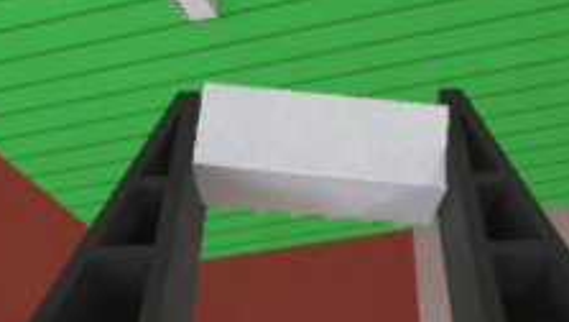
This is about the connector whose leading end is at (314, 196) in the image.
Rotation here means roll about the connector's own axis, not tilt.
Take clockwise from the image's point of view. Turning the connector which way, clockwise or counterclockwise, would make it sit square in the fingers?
counterclockwise
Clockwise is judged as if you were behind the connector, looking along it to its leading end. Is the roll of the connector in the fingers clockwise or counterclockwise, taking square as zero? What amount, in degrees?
clockwise, 5 degrees
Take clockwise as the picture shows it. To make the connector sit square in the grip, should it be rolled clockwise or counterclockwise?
counterclockwise
